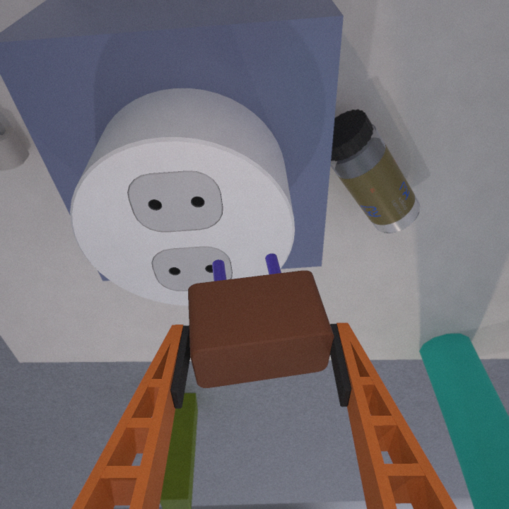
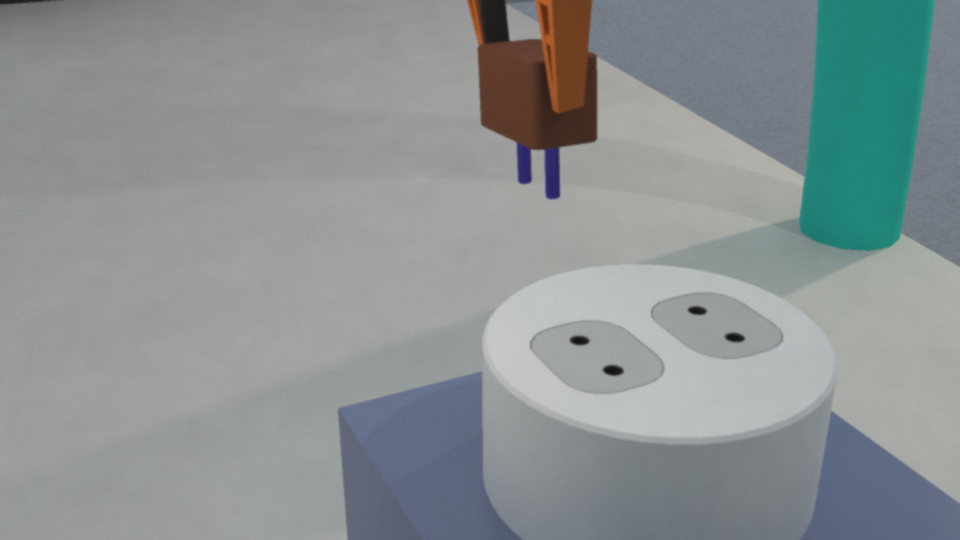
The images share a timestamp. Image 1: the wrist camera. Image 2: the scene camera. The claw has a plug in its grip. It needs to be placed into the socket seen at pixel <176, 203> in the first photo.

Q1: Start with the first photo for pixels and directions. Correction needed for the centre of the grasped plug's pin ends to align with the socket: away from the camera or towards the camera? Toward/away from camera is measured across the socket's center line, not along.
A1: Away

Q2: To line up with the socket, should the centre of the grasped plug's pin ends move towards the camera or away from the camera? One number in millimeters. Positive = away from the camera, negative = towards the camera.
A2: +9.9

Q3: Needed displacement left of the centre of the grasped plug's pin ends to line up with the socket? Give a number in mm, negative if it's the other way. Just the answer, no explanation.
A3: +28.4

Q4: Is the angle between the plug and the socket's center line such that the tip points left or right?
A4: Left

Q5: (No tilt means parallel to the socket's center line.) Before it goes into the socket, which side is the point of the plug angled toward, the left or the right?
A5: It's angled toward the left.

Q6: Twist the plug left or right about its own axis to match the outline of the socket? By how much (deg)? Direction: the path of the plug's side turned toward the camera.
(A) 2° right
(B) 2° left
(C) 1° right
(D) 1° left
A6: B

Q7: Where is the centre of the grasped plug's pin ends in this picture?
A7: (244, 259)

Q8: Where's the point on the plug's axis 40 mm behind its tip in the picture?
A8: (262, 358)

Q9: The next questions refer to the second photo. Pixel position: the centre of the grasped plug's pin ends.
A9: (538, 190)

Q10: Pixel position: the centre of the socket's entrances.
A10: (596, 354)

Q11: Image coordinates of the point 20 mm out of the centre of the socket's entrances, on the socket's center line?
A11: (599, 294)

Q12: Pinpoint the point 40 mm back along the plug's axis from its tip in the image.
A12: (535, 54)

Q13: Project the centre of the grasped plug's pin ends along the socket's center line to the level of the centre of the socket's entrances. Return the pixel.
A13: (535, 314)

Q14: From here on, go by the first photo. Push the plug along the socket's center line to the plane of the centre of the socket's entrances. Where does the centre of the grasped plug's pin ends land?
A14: (242, 191)
